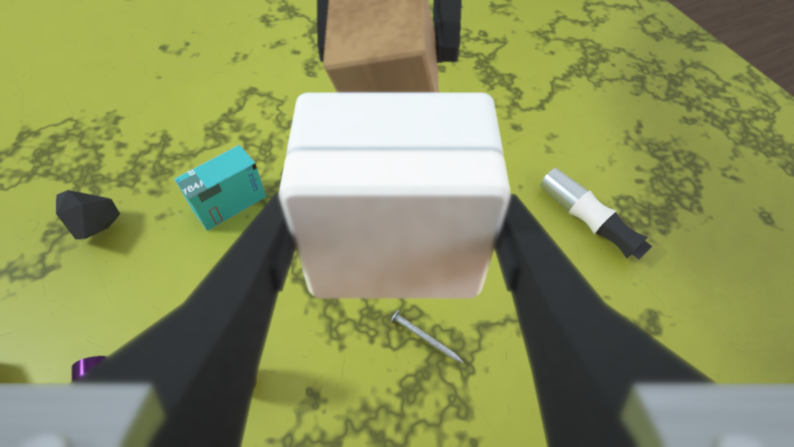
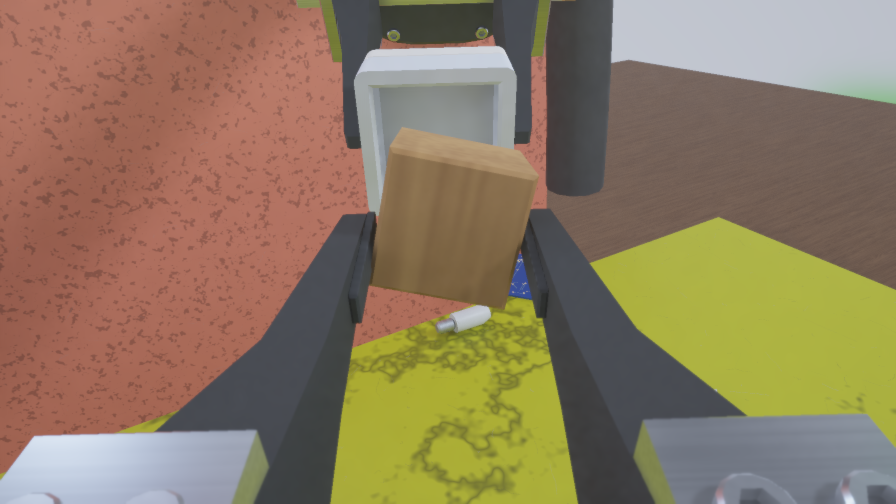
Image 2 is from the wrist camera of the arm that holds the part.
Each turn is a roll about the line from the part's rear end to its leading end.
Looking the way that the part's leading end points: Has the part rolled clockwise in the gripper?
Yes
